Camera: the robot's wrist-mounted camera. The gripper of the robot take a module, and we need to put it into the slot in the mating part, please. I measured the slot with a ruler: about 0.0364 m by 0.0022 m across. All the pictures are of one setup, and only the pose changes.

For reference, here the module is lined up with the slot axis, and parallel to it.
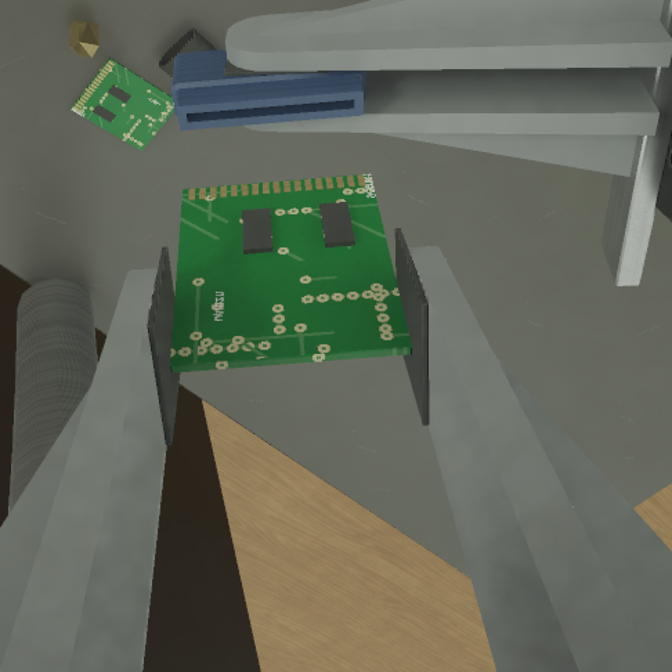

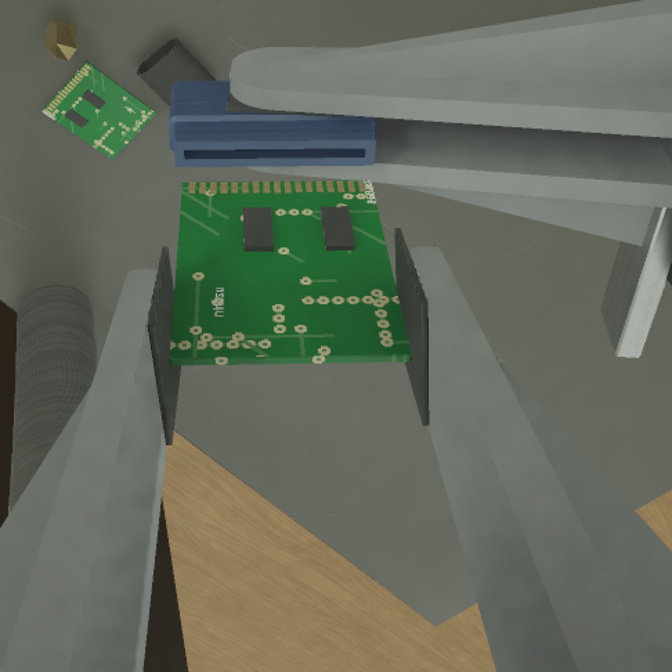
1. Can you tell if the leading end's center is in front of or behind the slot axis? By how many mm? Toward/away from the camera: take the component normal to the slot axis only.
0 mm

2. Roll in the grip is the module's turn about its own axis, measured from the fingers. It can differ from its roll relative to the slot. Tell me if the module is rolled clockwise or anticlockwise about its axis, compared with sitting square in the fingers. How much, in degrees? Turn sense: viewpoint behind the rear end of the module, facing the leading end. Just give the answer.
clockwise, 5°

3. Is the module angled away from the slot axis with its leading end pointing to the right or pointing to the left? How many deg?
0°

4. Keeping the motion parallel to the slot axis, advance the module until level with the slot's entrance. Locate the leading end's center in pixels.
[274, 153]

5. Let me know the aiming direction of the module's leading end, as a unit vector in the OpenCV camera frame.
[-0.03, -0.58, 0.82]

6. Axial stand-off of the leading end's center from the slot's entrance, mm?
11 mm

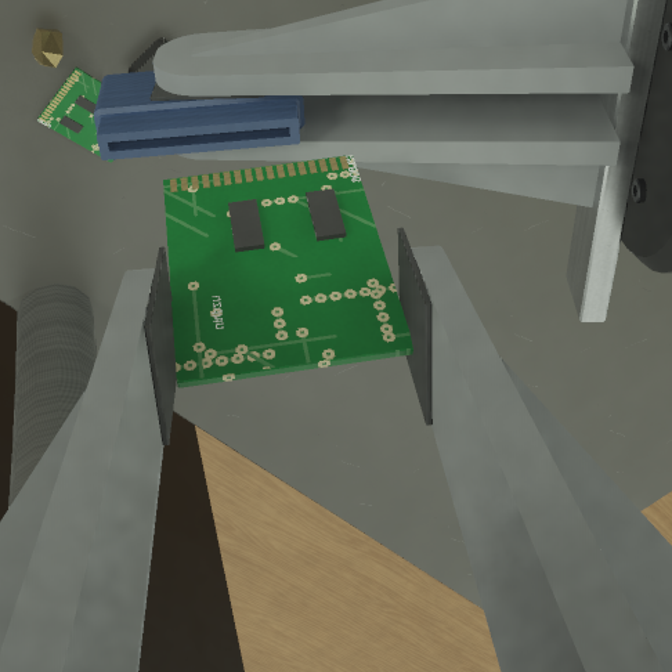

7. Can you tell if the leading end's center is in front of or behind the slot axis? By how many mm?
in front, 1 mm

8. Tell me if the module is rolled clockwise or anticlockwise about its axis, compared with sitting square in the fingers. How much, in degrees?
0°

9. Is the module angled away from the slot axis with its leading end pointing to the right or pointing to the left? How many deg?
left, 6°

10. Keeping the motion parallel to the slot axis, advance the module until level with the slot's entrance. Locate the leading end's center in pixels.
[256, 135]

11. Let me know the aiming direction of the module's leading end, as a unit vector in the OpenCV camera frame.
[-0.12, -0.66, 0.74]

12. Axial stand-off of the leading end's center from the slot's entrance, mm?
13 mm

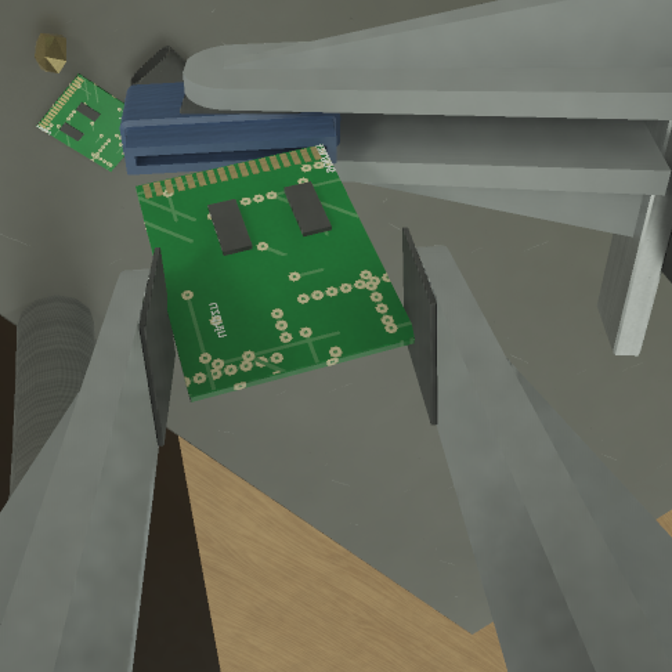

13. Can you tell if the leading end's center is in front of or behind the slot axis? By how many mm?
0 mm

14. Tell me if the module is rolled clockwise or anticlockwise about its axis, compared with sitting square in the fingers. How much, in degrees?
clockwise, 1°

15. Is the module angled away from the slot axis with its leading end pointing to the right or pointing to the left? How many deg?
left, 14°

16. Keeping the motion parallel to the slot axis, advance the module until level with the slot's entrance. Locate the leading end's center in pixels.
[230, 155]

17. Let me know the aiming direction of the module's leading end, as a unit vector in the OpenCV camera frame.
[-0.27, -0.68, 0.69]

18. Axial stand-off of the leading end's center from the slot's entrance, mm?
4 mm

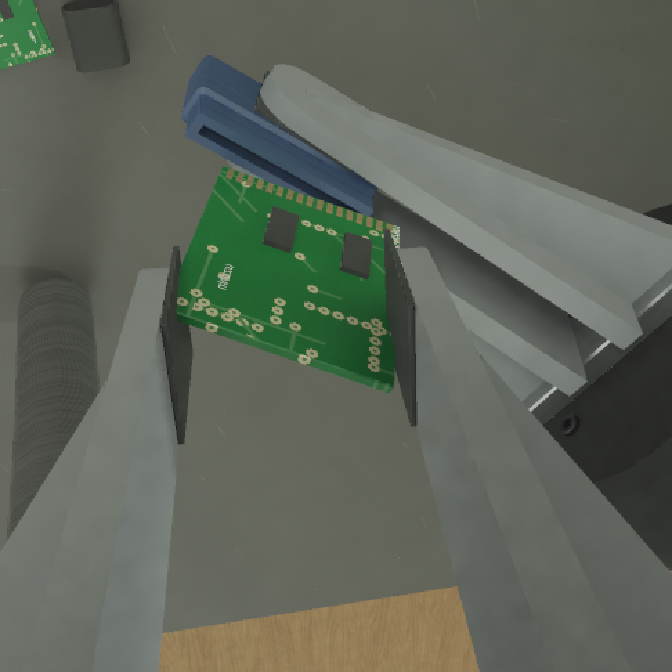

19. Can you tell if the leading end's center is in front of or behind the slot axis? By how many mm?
behind, 3 mm

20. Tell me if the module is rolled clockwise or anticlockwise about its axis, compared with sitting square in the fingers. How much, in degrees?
clockwise, 22°

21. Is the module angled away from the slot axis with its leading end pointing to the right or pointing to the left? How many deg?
right, 7°

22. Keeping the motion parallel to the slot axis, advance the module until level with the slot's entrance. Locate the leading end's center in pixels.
[309, 186]

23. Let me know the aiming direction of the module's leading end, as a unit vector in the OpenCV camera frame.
[0.15, -0.48, 0.86]

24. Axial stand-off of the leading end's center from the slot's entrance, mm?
5 mm

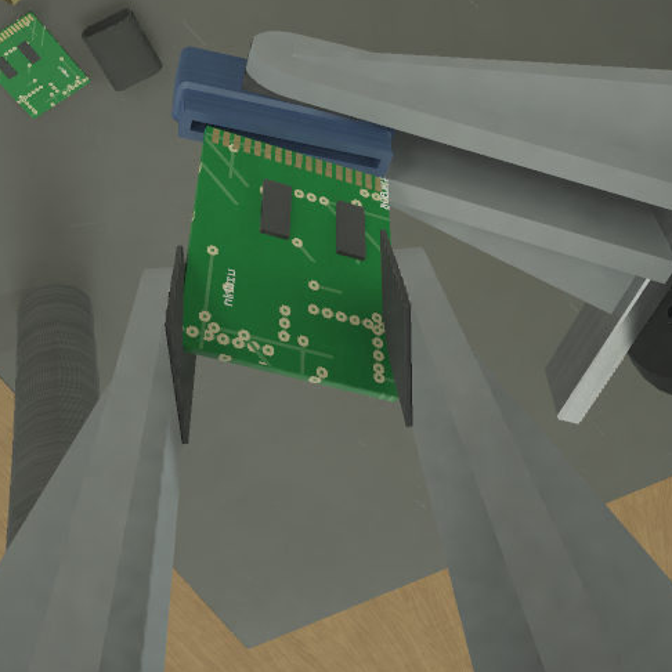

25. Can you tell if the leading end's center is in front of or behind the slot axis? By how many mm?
behind, 1 mm

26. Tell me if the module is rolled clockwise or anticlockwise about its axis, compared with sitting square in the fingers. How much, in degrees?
clockwise, 24°

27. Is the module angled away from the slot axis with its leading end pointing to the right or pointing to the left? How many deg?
right, 6°

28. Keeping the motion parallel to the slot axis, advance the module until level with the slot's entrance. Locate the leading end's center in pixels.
[297, 150]

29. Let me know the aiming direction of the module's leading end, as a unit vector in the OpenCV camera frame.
[0.06, -0.74, 0.67]

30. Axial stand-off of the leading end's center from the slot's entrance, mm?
2 mm

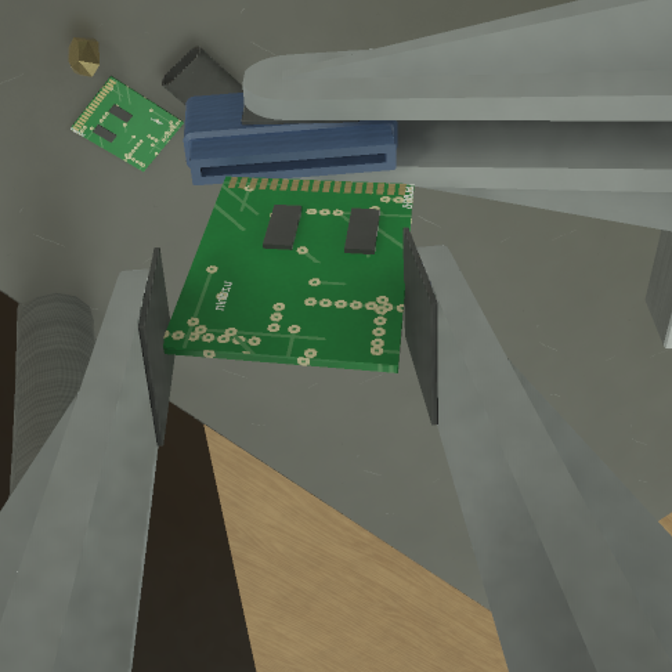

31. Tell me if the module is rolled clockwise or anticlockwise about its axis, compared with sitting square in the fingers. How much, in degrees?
0°

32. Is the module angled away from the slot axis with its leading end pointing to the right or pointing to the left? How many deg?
right, 12°

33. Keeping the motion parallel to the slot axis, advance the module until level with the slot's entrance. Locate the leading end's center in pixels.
[315, 163]

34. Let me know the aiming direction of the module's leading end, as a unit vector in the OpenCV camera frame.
[0.19, -0.58, 0.79]

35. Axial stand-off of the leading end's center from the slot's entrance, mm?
7 mm

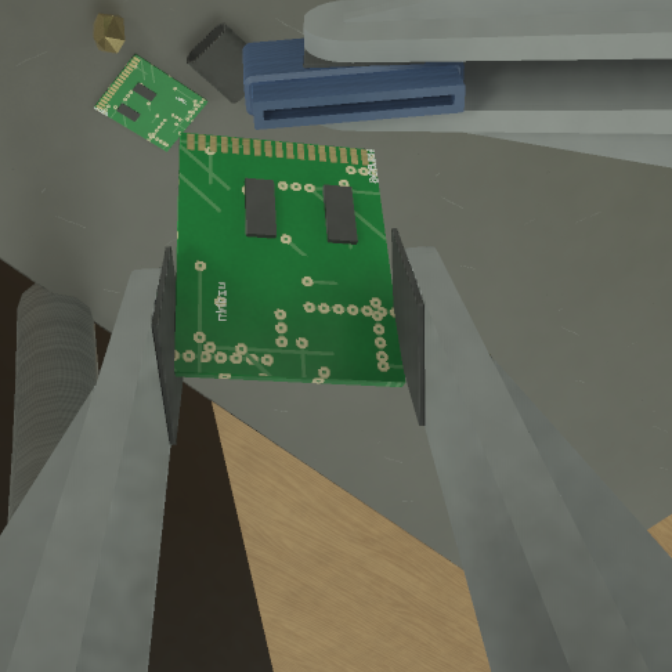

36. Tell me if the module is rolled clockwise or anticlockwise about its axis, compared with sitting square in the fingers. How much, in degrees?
clockwise, 14°

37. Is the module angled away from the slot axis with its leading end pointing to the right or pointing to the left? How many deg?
right, 3°

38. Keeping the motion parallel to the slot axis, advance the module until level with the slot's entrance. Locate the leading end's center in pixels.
[275, 117]

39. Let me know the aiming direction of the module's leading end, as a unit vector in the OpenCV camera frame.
[-0.03, -0.81, 0.59]

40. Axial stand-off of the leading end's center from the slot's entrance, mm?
9 mm
